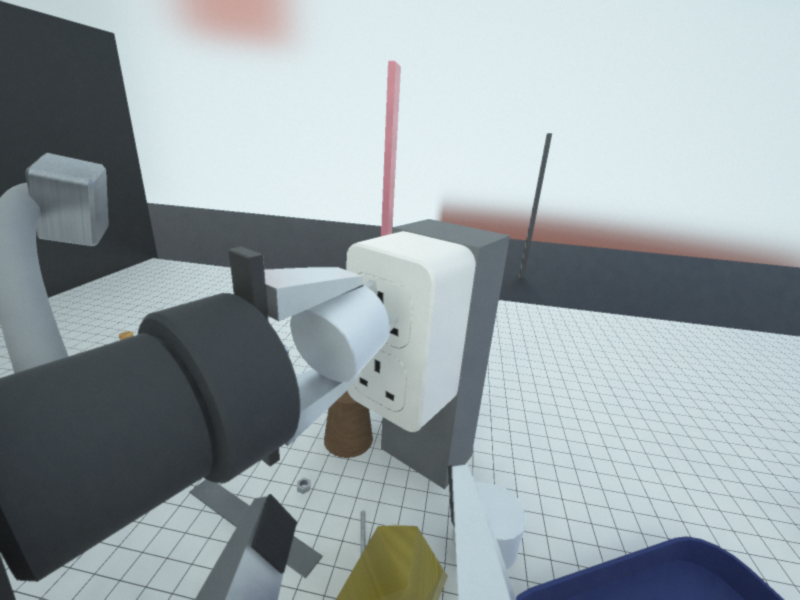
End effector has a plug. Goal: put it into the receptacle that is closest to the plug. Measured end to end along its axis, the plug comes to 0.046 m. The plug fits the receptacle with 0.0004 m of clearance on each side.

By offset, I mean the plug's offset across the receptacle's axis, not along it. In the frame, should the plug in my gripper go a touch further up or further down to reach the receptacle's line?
down

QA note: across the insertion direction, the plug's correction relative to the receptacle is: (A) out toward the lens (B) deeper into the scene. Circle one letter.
B

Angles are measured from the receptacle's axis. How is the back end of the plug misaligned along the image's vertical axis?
Tilted down
